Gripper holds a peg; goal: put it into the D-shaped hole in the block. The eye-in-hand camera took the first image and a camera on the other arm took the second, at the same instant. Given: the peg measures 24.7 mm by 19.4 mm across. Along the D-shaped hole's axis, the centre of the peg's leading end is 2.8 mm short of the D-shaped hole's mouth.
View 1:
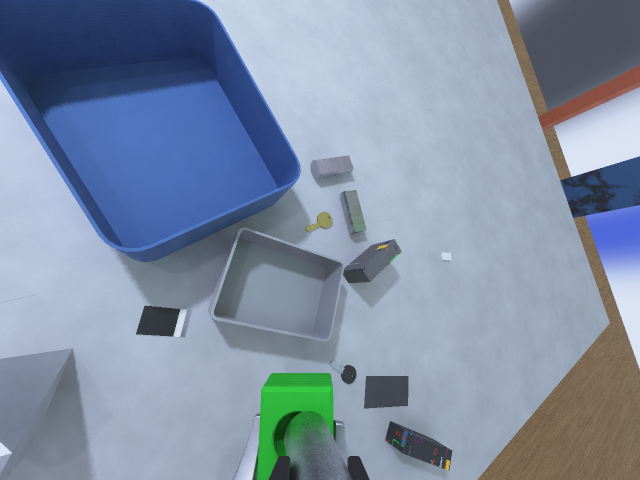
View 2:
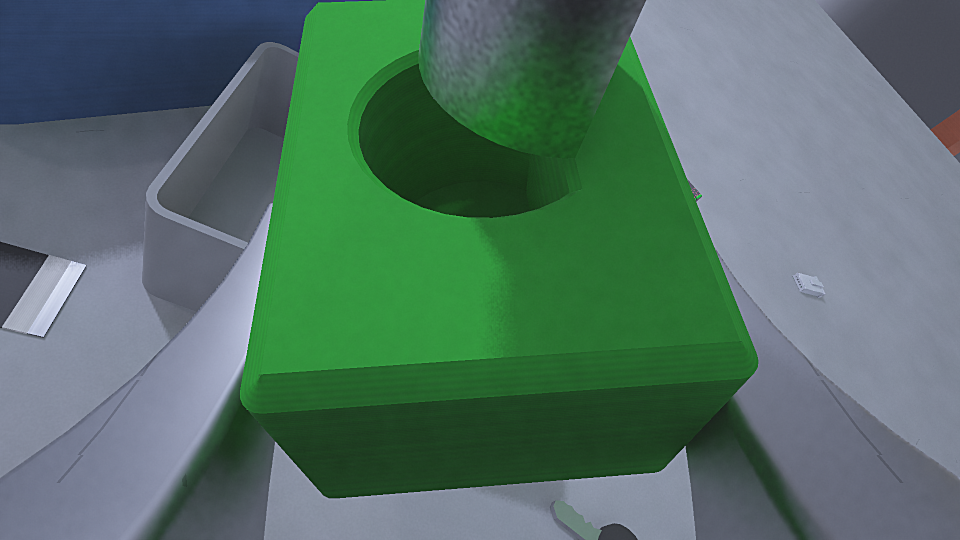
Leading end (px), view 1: [307, 436]
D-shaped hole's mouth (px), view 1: [296, 439]
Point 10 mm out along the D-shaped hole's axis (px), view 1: [295, 450]
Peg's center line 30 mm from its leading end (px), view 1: [317, 474]
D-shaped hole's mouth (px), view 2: [481, 117]
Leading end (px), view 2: [535, 75]
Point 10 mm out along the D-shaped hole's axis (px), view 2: [482, 30]
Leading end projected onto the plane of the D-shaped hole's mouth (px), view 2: [532, 97]
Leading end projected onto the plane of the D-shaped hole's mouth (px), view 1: [307, 433]

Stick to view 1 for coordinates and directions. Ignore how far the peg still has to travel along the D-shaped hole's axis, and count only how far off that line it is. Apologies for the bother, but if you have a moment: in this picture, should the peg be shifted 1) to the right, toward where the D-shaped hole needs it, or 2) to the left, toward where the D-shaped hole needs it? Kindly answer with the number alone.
2

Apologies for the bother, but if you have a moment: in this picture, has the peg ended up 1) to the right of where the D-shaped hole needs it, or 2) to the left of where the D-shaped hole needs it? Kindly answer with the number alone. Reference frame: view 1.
1

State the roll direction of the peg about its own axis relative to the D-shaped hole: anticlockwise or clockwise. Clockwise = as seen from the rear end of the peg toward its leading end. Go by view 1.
Clockwise

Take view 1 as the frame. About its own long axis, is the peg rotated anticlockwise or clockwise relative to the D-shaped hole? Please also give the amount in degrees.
Clockwise, 24°

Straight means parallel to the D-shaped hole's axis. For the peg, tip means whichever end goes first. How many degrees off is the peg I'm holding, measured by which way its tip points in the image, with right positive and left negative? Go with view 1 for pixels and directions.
-11°

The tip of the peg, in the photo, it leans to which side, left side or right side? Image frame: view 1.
left

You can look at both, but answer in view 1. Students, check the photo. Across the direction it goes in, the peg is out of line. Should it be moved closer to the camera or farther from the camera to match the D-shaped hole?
Farther
